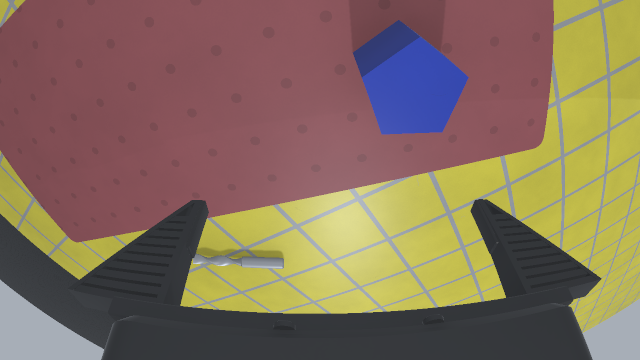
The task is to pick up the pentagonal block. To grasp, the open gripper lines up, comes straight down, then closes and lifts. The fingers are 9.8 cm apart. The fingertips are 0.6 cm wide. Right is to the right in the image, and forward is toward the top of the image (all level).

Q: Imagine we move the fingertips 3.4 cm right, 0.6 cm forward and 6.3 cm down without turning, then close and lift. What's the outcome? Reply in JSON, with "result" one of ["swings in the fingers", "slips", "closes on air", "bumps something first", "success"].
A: {"result": "success"}

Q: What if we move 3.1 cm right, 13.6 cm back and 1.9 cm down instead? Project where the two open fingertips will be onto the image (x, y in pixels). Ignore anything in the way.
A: (306, 325) and (437, 318)

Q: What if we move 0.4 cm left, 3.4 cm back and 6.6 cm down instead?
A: (243, 169) and (409, 169)

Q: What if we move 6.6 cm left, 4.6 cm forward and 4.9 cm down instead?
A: (95, 60) and (298, 38)

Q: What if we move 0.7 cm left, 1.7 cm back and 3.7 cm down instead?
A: (220, 178) and (422, 178)

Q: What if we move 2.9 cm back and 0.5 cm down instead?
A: (226, 247) and (448, 245)

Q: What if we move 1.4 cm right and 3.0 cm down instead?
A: (256, 156) and (474, 158)
